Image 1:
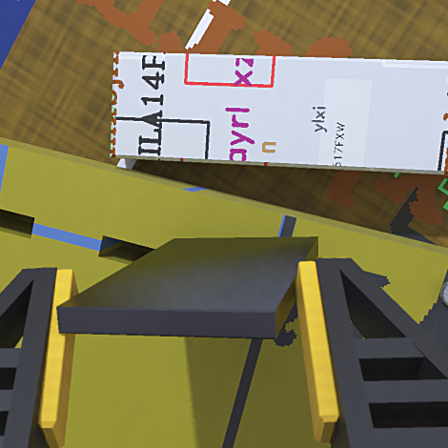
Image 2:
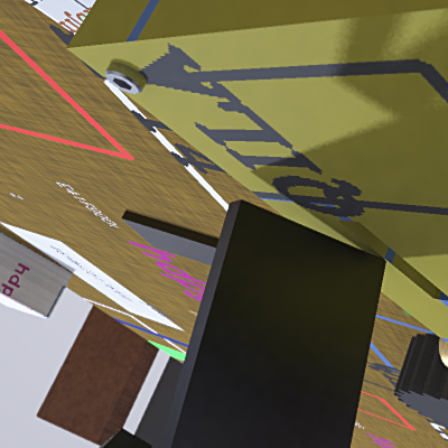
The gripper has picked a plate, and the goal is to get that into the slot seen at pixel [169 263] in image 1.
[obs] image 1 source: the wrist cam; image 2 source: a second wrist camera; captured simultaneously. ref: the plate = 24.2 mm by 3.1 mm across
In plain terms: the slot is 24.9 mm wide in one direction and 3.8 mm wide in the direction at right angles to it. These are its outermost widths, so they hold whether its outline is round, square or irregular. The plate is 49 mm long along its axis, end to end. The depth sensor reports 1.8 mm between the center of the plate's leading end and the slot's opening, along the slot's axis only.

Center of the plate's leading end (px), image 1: (244, 246)
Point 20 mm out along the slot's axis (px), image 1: (149, 280)
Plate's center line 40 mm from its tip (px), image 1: (182, 303)
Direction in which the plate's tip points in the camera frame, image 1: [0.29, -0.26, 0.92]
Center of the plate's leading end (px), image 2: (310, 231)
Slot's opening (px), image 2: (398, 262)
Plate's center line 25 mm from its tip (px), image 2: (263, 429)
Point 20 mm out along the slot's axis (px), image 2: (347, 407)
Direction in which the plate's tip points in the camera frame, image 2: [0.22, -0.86, 0.46]
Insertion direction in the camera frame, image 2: [0.37, -0.81, 0.46]
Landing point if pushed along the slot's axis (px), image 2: (316, 219)
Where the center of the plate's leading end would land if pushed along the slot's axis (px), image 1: (245, 245)
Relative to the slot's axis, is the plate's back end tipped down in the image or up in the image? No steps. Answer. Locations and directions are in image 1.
Down
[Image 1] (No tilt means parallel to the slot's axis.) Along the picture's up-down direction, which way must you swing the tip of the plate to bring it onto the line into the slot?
Downward
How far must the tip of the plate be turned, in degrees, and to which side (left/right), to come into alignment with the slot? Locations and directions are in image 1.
8 degrees, left
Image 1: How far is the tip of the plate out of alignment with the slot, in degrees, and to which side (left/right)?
8 degrees, right
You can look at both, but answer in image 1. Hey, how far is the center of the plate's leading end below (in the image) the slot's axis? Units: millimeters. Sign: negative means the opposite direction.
-3
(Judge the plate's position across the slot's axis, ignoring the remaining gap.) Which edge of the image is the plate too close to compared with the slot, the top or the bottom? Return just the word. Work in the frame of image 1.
top
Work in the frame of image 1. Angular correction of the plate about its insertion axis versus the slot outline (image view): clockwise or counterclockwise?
clockwise
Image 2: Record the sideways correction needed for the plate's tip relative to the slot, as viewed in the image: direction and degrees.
Right, 9°
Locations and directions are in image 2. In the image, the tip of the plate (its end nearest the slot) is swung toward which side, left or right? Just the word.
left
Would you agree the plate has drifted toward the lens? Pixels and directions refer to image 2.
Yes
